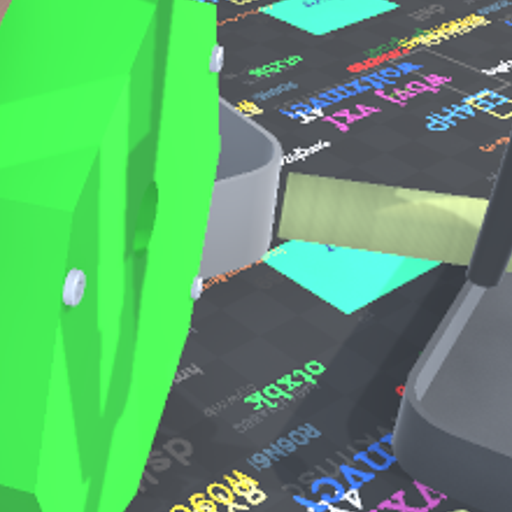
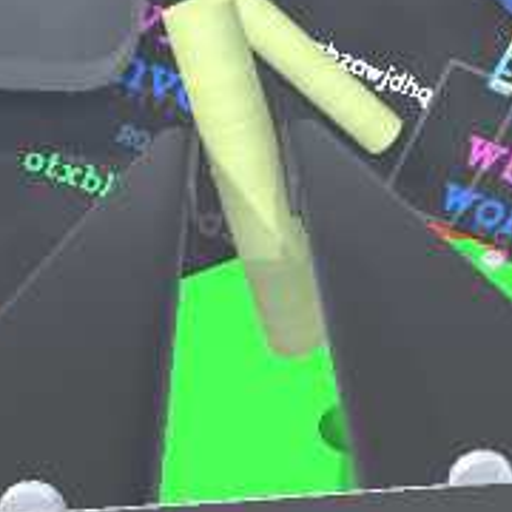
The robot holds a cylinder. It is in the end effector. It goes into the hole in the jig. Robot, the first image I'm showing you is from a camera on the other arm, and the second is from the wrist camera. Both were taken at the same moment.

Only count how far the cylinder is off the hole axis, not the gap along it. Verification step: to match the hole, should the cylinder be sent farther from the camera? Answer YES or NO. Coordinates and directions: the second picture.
YES
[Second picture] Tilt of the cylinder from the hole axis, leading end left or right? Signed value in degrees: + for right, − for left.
7
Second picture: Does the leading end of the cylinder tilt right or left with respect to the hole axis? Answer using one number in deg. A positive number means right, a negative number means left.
7
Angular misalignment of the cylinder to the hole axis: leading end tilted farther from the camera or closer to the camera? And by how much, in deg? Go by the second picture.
Closer, 1°
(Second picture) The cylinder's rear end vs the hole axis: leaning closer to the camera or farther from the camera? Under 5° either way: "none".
none
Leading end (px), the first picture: (283, 205)
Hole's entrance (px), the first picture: (146, 220)
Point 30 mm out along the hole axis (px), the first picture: (283, 246)
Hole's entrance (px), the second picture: (357, 424)
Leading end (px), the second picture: (299, 336)
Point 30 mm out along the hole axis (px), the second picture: (340, 306)
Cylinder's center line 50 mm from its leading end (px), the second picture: (232, 117)
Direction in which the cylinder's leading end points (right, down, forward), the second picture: [0.27, 0.93, 0.24]
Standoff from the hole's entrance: 27 mm
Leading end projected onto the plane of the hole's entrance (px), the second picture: (316, 445)
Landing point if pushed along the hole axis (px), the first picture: (159, 182)
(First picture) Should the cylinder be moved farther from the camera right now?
No
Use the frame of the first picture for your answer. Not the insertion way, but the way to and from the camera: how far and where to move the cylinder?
6 mm closer to the camera
